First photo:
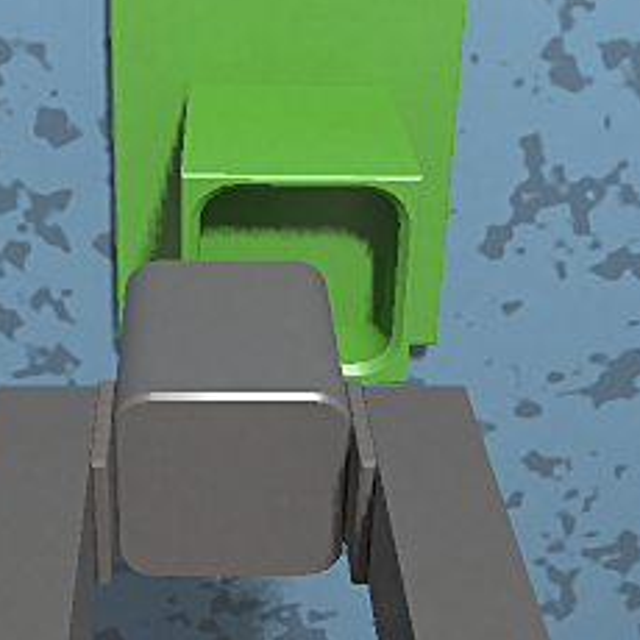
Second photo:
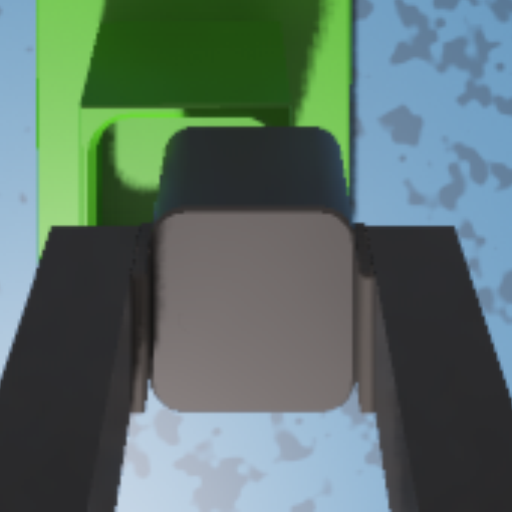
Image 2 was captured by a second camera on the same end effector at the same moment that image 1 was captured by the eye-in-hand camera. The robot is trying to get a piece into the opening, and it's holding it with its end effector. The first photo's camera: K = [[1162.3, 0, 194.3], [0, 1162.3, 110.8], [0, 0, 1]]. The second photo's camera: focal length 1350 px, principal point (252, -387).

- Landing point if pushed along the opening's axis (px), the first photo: (225, 306)
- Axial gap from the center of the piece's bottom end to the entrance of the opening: 9 mm
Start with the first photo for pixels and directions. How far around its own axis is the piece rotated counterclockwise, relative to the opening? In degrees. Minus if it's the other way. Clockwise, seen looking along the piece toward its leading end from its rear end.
0
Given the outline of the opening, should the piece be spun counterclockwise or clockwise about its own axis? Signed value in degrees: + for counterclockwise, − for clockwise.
0
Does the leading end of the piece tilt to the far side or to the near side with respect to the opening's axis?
Near side
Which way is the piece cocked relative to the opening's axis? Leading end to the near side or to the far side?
Near side
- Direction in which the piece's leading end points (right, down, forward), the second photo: [0.00, 0.00, 1.00]
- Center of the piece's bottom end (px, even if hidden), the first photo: (225, 342)
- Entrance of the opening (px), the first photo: (297, 283)
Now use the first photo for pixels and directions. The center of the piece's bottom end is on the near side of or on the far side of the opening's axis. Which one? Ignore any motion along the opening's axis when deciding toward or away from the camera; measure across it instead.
Far side
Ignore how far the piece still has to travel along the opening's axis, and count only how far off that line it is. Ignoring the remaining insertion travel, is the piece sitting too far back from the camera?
Yes.
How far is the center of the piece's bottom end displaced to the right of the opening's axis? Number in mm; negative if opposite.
-10
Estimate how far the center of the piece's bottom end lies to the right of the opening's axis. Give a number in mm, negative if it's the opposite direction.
-10
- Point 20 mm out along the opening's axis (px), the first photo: (306, 362)
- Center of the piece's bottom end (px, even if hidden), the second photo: (252, 213)
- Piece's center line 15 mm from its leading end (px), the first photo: (227, 414)
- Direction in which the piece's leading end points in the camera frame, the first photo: [0.00, -0.41, 0.91]
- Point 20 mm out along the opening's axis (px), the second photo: (182, 279)
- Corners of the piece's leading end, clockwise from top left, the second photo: (167, 128), (337, 128), (337, 298), (167, 298)
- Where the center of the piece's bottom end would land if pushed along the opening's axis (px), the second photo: (251, 183)
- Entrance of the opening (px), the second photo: (185, 208)
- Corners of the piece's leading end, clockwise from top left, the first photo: (128, 261), (323, 261), (315, 417), (133, 417)
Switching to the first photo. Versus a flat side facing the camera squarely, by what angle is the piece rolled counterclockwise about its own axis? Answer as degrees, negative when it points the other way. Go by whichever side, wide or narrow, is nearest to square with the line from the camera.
-3
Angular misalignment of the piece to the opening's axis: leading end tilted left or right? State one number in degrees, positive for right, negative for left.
-1
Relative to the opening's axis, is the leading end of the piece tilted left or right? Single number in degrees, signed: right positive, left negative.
-1
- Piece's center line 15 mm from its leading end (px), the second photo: (252, 261)
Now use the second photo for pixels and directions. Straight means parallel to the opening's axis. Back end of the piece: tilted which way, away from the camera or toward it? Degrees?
Toward the camera, 3°
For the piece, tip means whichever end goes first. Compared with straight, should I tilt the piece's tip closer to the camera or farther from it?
Closer to the camera.
